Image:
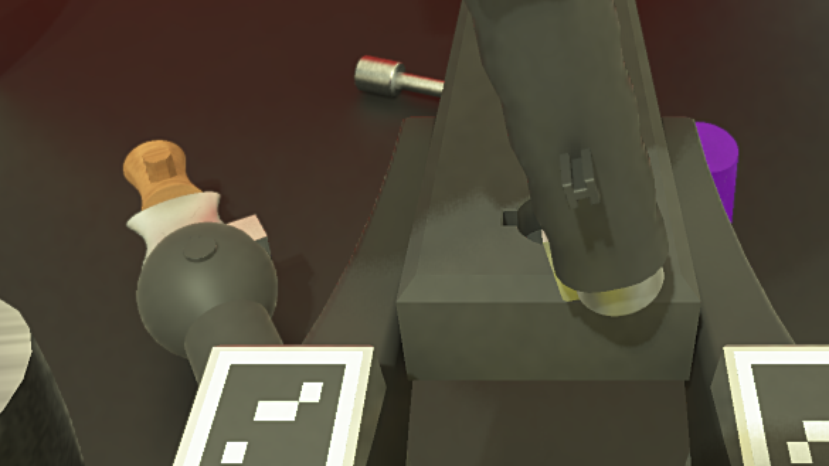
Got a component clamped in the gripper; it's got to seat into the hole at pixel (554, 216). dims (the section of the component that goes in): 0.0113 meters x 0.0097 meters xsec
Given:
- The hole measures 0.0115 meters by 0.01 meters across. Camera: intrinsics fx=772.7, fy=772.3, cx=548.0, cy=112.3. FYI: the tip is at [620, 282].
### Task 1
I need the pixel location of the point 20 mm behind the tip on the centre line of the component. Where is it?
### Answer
[579, 139]
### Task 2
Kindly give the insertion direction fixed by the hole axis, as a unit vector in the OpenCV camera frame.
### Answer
[0.00, 0.84, 0.55]
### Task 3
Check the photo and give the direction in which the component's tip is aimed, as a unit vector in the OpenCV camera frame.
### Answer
[0.24, 0.80, 0.55]
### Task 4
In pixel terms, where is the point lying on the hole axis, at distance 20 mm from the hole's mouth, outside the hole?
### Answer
[555, 80]
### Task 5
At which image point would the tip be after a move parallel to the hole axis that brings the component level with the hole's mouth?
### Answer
[619, 299]
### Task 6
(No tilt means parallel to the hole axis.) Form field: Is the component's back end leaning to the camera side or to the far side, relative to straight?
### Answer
The back end leans 2° to the camera side.
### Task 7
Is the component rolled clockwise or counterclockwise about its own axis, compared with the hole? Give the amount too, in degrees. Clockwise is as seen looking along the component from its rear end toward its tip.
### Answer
counterclockwise, 2°
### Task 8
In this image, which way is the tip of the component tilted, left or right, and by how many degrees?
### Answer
Right, 14 degrees
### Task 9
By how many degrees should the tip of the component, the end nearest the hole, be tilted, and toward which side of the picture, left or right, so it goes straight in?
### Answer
14° to the left
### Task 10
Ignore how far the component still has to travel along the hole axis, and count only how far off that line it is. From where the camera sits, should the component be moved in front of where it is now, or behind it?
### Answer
behind
